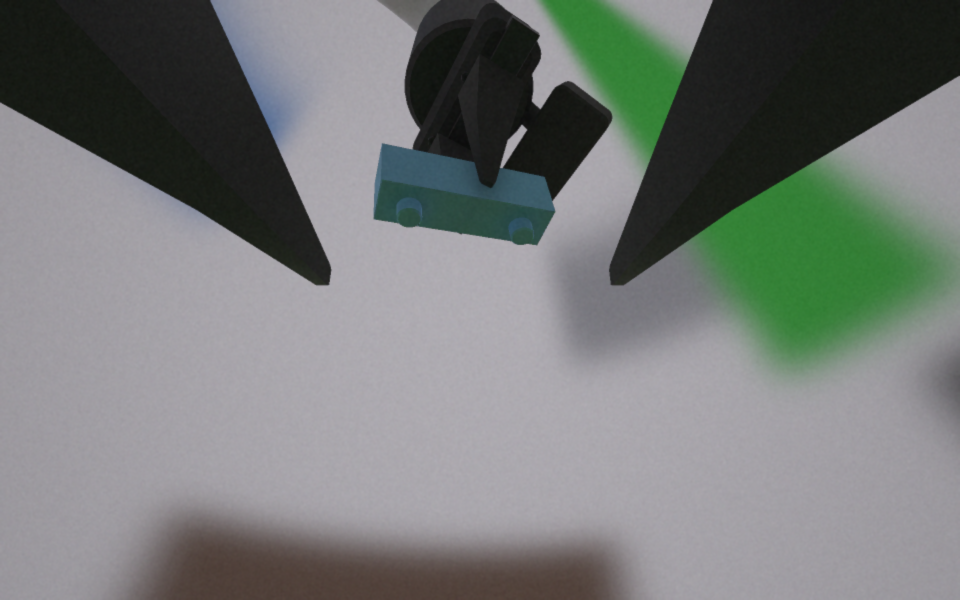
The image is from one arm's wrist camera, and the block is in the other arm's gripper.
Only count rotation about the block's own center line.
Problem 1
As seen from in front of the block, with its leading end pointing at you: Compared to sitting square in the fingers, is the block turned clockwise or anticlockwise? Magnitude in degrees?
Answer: anticlockwise, 13°
